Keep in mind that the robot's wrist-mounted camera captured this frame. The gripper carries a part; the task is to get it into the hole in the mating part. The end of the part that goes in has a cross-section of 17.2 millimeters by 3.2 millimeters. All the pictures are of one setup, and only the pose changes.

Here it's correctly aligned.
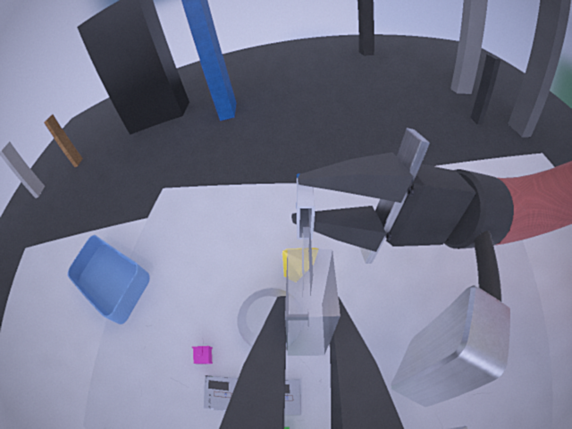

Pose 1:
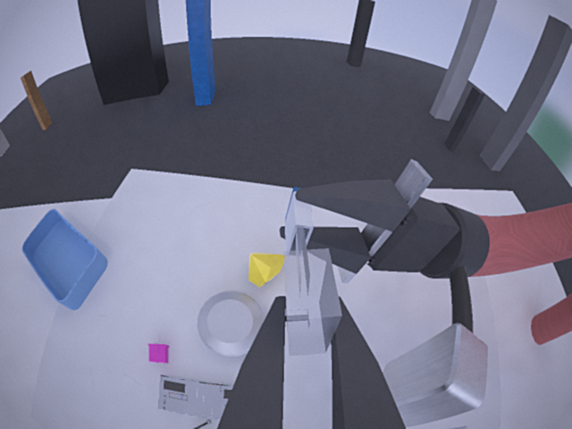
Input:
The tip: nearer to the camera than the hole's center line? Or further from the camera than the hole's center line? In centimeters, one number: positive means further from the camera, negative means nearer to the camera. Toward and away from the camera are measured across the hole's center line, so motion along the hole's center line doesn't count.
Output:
-0.28

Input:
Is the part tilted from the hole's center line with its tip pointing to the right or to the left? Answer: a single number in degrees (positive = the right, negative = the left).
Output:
-2

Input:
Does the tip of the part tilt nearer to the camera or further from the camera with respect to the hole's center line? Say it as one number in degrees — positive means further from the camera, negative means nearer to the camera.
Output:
-1
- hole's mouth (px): (298, 242)
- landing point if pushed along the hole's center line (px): (299, 238)
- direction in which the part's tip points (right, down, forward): [-0.06, -0.68, 0.73]

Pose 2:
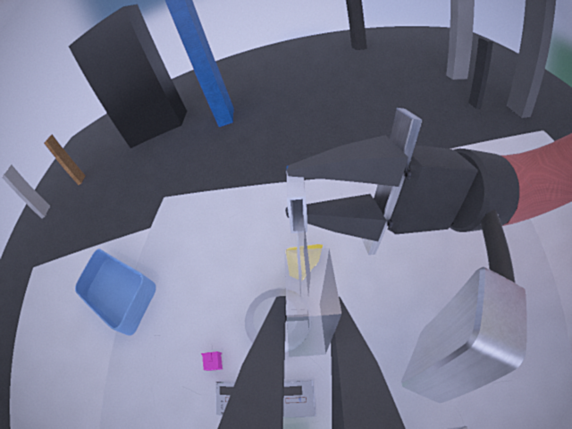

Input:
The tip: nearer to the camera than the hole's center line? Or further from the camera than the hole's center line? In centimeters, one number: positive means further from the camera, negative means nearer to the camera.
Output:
0.71

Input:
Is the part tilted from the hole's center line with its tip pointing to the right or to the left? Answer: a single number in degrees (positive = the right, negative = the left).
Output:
-2

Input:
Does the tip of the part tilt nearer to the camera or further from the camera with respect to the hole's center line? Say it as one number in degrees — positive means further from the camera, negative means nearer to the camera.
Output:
0
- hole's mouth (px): (297, 216)
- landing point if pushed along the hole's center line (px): (299, 227)
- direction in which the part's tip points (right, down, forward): [-0.04, -0.66, 0.75]

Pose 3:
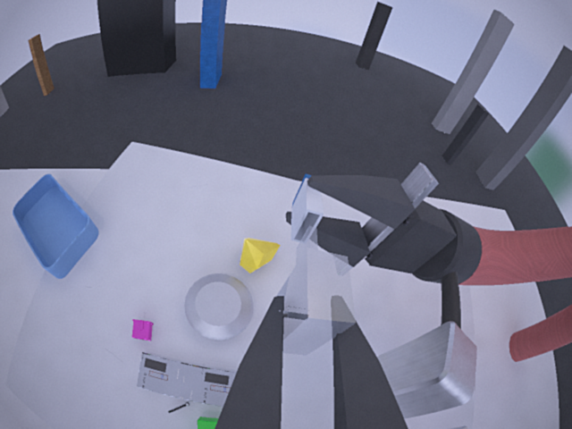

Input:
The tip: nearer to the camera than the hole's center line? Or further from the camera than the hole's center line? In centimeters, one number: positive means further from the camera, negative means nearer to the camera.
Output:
0.03

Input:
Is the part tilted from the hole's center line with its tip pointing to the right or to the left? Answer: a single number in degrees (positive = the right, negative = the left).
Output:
0

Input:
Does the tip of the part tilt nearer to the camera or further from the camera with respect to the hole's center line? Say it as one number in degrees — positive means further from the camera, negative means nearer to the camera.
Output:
0
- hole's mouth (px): (306, 227)
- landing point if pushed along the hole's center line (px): (305, 228)
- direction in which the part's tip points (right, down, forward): [0.03, -0.69, 0.73]

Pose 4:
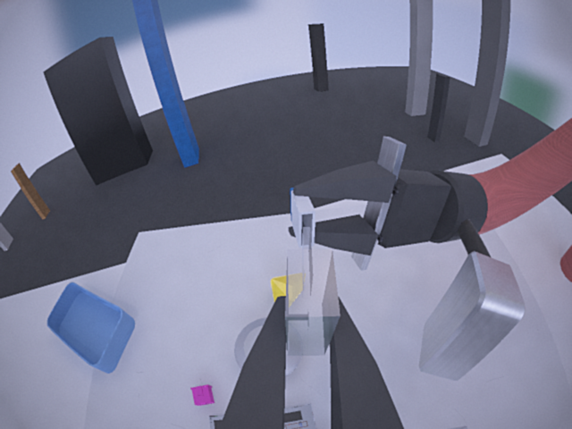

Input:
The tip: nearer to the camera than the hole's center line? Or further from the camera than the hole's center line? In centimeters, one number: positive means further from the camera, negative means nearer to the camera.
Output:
-0.50

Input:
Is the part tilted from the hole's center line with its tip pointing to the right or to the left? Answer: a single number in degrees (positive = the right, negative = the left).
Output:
12

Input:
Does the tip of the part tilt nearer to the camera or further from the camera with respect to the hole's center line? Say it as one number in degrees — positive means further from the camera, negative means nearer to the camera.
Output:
-6
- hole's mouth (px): (306, 230)
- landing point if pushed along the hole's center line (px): (300, 224)
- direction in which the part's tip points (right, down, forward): [0.02, -0.66, 0.75]

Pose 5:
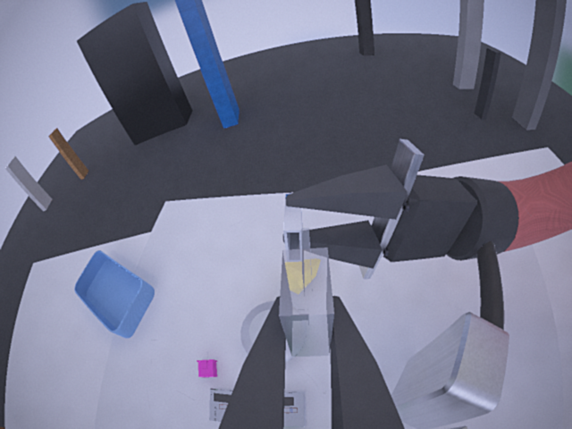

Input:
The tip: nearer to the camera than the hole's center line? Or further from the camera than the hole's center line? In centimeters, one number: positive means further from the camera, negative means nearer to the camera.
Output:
-0.44

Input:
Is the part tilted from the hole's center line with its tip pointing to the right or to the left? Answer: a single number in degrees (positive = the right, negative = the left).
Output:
0

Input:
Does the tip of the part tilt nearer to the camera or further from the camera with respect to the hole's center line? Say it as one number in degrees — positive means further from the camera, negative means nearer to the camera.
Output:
0
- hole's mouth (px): (294, 247)
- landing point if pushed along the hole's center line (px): (306, 240)
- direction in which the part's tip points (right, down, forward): [0.03, -0.65, 0.76]

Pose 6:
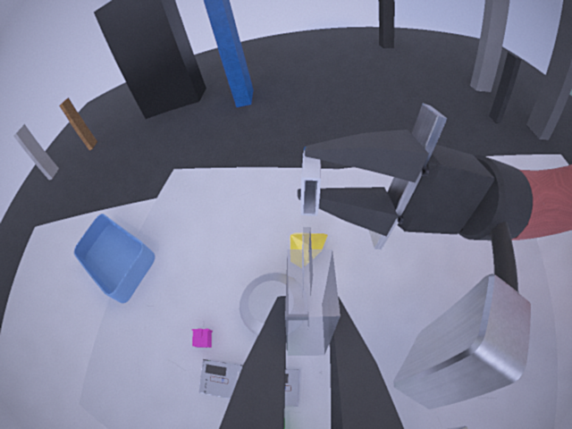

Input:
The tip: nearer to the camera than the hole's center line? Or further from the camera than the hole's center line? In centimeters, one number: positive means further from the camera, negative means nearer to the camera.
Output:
1.48

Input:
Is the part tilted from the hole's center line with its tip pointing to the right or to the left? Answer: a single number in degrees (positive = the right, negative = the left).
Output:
-4

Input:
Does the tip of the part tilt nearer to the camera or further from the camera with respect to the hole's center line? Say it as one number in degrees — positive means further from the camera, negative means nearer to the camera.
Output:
2
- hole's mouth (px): (310, 197)
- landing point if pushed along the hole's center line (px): (307, 221)
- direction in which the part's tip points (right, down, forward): [0.02, -0.66, 0.75]

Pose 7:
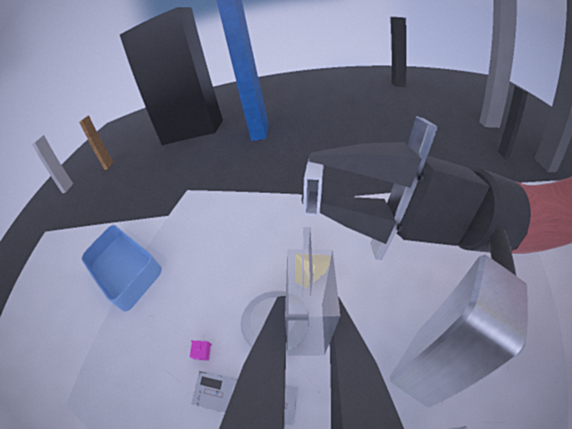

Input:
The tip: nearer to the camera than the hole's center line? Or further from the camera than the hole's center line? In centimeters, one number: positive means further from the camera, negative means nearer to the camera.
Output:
1.15

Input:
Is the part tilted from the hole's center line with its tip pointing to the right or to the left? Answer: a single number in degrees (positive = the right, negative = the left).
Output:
-8

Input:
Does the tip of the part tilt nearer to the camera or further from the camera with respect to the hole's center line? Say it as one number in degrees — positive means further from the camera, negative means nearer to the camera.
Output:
-6
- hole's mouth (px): (312, 197)
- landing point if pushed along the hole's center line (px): (309, 216)
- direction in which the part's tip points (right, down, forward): [0.02, -0.66, 0.75]
